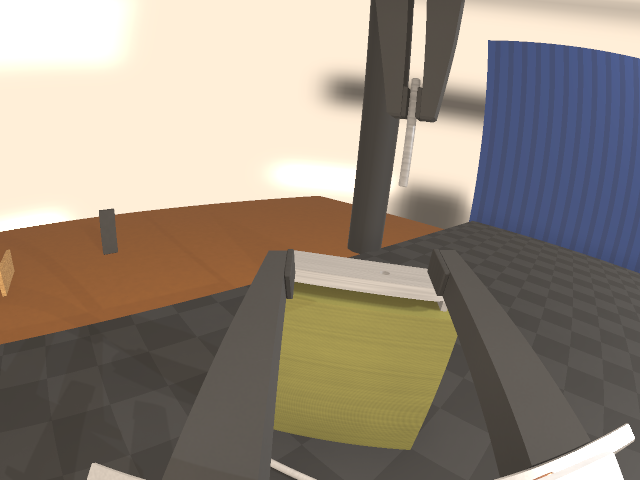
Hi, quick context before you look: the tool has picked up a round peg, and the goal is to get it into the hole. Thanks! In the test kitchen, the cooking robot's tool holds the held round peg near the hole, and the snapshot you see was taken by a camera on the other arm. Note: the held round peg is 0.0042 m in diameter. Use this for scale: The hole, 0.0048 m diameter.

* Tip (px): (402,186)
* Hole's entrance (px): (384,272)
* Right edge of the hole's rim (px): (389,273)
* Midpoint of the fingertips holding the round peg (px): (412,118)
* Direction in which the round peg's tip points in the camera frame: [-0.13, 0.97, 0.22]
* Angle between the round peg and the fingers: 5°
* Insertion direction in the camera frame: [-0.09, 0.95, 0.29]
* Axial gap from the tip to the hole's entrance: 40 mm
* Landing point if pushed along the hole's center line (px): (389,268)
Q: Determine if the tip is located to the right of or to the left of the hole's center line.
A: Right
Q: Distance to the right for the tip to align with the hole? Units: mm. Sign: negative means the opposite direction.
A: -2
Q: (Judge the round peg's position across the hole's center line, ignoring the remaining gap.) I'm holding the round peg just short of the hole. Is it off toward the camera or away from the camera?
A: It's off away from the camera.
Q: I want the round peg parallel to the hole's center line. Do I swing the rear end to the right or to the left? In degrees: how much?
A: Left, 1°
